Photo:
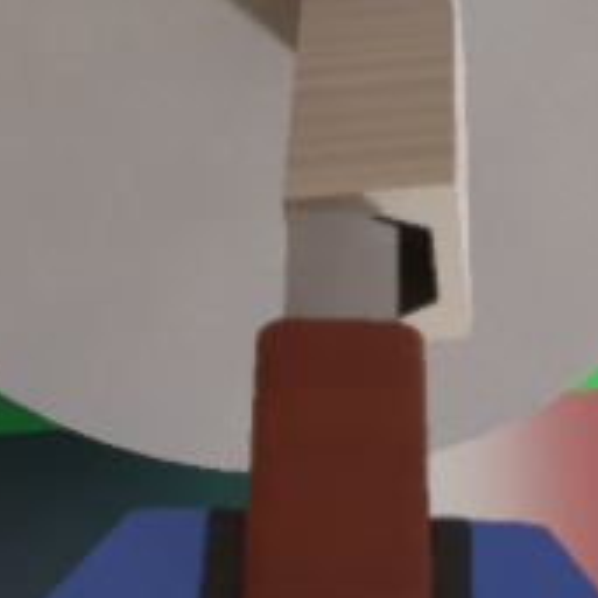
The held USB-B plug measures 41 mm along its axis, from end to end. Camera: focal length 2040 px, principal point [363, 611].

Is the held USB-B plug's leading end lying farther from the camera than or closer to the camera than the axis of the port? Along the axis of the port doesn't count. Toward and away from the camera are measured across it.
closer

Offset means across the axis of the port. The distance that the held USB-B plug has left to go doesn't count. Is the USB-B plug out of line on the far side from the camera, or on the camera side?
On the camera side, 1 mm.

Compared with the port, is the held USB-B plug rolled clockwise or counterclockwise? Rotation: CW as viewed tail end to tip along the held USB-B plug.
clockwise

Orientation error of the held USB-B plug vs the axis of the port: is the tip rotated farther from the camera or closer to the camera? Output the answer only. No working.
closer

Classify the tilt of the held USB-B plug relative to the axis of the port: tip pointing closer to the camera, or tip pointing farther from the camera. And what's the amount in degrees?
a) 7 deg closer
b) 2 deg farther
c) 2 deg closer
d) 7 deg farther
a

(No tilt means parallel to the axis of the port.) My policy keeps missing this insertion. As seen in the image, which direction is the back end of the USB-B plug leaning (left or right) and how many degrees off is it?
Right, 2 degrees

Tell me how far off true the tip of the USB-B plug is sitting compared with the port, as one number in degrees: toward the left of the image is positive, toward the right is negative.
2°

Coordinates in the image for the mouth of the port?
[378, 269]

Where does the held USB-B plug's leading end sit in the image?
[340, 256]

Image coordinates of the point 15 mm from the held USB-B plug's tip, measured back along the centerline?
[338, 409]

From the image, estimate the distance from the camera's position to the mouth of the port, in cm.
14.3 cm

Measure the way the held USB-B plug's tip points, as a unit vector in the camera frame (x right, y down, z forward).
[0.00, -0.76, 0.64]

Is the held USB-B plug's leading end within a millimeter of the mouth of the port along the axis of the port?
yes

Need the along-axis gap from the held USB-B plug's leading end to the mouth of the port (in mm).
1

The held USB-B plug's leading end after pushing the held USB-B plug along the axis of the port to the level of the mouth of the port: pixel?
[341, 251]

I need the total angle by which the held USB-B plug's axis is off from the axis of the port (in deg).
7
